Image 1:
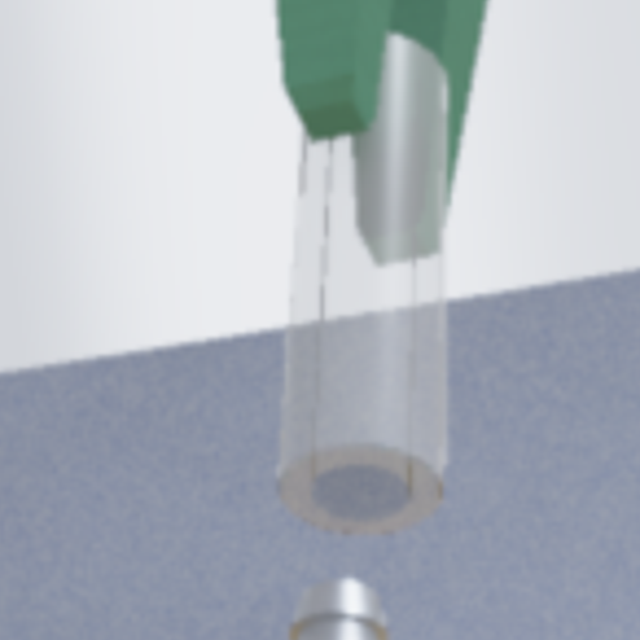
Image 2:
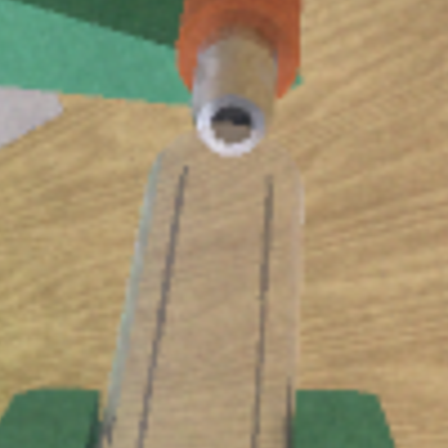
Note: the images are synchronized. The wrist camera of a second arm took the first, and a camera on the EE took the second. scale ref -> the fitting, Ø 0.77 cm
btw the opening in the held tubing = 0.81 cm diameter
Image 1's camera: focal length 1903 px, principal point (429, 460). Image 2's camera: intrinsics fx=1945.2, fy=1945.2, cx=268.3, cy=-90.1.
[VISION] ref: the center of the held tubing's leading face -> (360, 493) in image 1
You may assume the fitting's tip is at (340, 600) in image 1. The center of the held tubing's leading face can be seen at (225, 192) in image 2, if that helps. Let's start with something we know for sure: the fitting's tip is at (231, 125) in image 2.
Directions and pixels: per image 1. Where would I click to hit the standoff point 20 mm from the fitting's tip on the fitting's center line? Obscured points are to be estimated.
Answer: (349, 392)

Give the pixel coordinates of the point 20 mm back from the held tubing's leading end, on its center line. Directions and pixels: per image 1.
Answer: (367, 298)

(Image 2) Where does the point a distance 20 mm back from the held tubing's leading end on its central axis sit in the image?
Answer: (210, 325)

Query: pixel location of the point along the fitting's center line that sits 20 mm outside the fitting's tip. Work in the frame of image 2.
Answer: (220, 241)

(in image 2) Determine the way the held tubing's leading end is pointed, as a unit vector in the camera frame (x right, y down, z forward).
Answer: [0.03, -0.35, 0.93]

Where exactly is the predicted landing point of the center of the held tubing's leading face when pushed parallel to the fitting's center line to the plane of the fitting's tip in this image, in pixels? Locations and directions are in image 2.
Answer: (230, 139)

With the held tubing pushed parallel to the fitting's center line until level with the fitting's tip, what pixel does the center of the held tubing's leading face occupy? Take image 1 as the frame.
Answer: (356, 597)

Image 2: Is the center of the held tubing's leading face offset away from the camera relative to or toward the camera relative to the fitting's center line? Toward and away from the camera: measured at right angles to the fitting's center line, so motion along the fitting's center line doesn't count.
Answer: away

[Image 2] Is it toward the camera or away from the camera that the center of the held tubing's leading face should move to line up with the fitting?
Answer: toward
